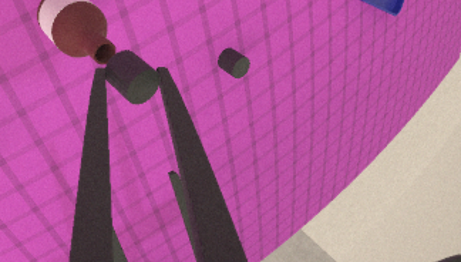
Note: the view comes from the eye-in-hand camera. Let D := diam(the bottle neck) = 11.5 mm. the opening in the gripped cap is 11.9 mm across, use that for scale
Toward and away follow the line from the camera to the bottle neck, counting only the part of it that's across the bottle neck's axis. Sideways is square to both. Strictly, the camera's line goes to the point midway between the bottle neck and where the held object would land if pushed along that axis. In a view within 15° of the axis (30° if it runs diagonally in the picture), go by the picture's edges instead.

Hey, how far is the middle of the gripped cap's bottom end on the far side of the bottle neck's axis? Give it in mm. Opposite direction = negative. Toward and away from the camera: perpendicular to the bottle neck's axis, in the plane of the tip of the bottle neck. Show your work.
Leading end at [120, 67], bottle neck at [105, 53]
Gap along the axis ≈ 9.7 mm
Pushed straight on, it lands at [110, 57]
Its miss has a component of 7.4 px further from the camera
Scale that way ≈ 1.76 px/mm
Offset = 7.4 / 1.76 = 4.2 mm
Final answer: +4.2

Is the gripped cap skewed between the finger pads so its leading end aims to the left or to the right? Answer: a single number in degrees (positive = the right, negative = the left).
-30

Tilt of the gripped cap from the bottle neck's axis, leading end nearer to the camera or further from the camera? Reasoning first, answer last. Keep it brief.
If it were straight, the gripped cap would be seen about 39° from end-on
It's seen about 47° from end-on
Its back end leans 47 - 39 = 8° further from the camera, so its leading end points nearer to the camera
Final answer: nearer
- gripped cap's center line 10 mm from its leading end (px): [133, 78]
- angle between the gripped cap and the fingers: 31°
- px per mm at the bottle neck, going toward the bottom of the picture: 2.2
